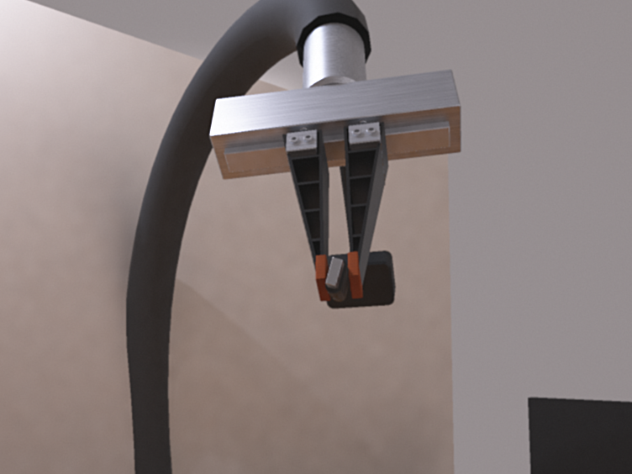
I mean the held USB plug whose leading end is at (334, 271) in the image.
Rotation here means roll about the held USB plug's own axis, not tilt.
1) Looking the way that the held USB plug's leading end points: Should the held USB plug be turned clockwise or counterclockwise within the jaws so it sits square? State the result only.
Clockwise
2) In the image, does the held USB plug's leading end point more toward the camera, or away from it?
Toward
